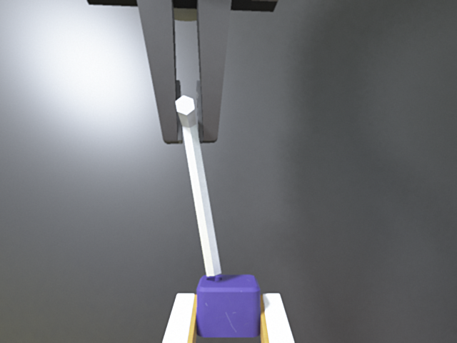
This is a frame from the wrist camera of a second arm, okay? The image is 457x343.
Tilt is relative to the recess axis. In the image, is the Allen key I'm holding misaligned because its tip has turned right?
Yes

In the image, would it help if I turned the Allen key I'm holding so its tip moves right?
No

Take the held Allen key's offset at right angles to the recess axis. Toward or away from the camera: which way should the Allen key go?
Away from the camera

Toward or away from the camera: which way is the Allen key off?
Toward the camera

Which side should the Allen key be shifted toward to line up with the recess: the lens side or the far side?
the far side
